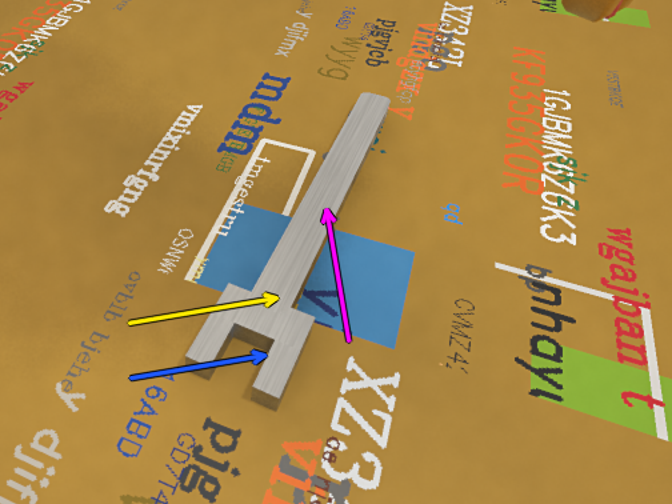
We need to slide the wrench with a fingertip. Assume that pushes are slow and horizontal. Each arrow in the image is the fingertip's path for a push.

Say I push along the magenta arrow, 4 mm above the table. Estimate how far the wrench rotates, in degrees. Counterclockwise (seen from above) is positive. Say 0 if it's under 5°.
0
